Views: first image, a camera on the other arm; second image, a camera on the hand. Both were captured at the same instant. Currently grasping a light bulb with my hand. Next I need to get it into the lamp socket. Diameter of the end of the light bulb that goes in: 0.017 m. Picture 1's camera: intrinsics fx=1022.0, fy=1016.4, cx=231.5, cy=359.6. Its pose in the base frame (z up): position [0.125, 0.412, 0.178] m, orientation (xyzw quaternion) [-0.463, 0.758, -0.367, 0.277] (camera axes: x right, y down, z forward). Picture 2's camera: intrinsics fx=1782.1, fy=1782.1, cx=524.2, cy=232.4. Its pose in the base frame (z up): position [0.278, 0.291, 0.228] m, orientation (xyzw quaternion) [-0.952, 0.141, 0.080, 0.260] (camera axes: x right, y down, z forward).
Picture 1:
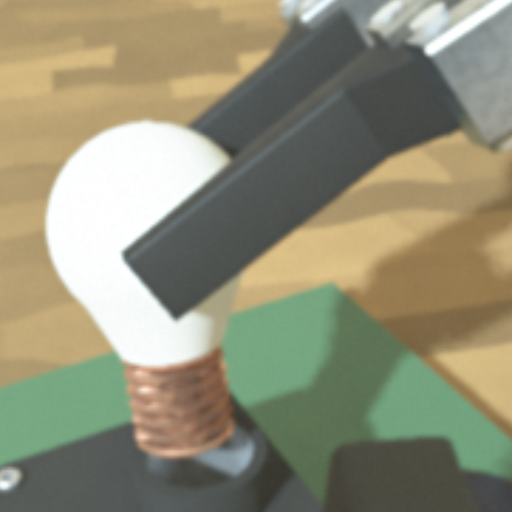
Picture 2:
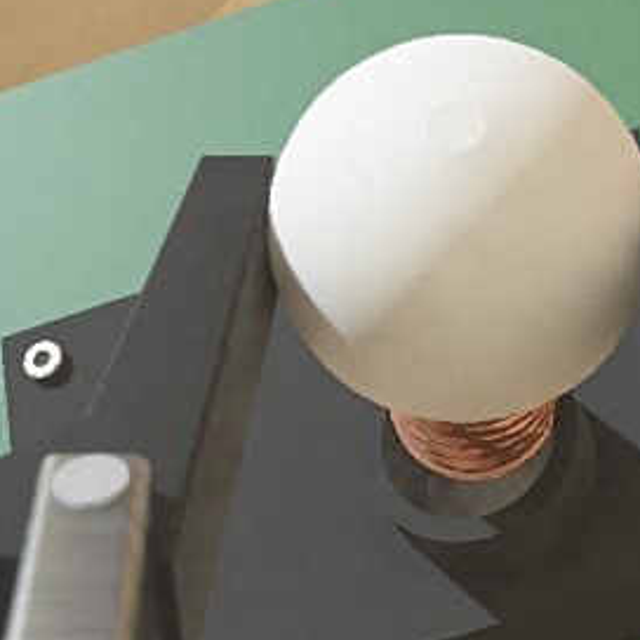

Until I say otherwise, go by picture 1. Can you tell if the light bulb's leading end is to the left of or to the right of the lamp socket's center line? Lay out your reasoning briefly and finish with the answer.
Lower end at [186, 435], lamp socket at [199, 451]
Gap along the axis ≈ 2.8 mm
Pushed straight in, it lands at [187, 448]
Its miss has a component of 10.7 px to the left
Scale that way ≈ 5.88 px/mm
Offset = 10.7 / 5.88 = 1.8 mm
Answer: Left
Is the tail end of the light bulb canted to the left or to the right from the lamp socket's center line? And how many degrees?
1° left
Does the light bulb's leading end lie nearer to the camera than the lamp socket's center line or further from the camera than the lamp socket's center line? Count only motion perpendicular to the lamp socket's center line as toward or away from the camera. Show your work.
Picture 1: lower end at [186, 435], lamp socket at [199, 451]
Picture 2: lower end at [473, 406], lamp socket at [466, 433]
Let g be the gap along the axis, d the offset away from picture 1's camera, and s the offset to the right in picture 1
s ≈ -1.8 mm
In picture 1 it looks 2.9 mm out along the axis: 0.76 g + 0.64 d = 2.9
In picture 2 it looks 1.9 mm out along the axis: 0.45 g - 0.53 d - 0.72 s = 1.9
Solving: g = 2.8 mm, d = 1.2 mm
Answer: Further
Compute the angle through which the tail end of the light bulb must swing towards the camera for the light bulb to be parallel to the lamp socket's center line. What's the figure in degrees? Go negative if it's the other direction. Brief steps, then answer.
If it were straight, the light bulb would be seen about 51° from end-on
It's seen about 64° from end-on
Its tail end leans 64 - 51 = 13° further from the camera, so its lower end points nearer to the camera
Answer: +13
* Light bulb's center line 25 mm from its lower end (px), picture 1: [163, 297]
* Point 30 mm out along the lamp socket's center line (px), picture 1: [179, 303]
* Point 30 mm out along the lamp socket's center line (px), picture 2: [380, 304]
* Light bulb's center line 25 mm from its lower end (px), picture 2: [466, 292]
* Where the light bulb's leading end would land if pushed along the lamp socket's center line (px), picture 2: [480, 416]
